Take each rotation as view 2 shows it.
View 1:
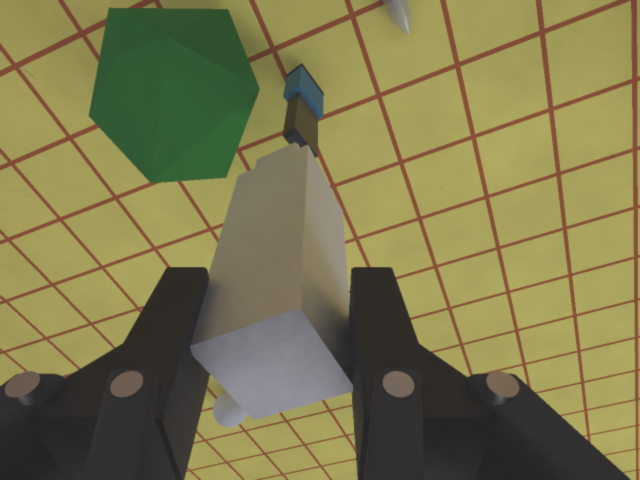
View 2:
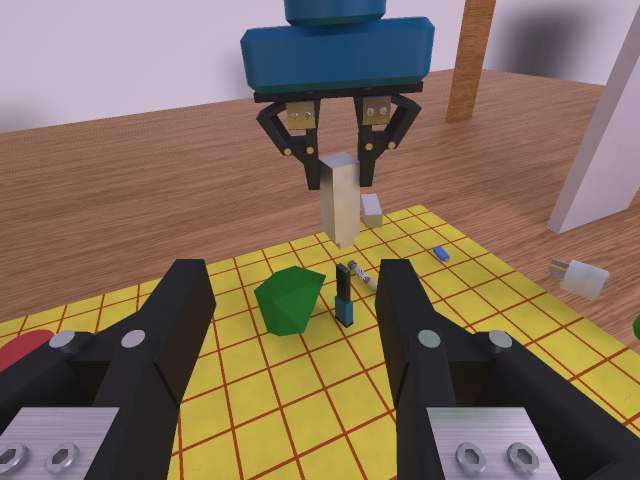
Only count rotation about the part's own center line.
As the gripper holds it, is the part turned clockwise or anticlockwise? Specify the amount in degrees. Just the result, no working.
25° anticlockwise
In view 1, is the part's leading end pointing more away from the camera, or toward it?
away
